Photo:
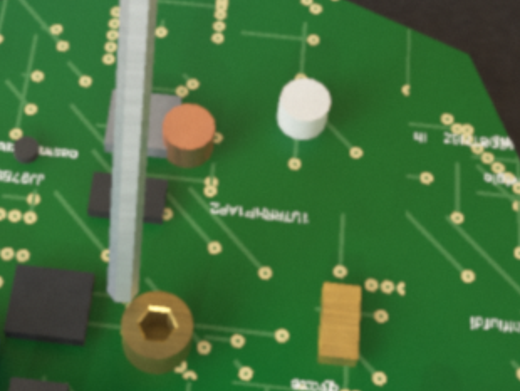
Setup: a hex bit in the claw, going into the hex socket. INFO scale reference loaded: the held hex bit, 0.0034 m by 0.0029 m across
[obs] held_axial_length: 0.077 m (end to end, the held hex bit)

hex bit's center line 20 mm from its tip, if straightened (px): (118, 213)
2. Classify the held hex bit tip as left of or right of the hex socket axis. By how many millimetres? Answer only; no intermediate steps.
4 mm left
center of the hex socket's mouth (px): (157, 324)
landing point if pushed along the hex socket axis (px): (123, 299)
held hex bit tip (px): (122, 292)
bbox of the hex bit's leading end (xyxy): [108, 282, 137, 303]
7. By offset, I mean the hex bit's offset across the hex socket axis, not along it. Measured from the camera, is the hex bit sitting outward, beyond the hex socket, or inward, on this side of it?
Outward
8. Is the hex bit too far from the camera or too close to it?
Too far from the camera, by 3 mm.
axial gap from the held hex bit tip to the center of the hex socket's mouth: 2 mm
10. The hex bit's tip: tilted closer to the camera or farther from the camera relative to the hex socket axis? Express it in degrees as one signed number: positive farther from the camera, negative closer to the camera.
-19
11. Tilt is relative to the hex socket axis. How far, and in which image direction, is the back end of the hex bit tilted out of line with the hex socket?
3° to the right
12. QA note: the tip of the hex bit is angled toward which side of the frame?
Left
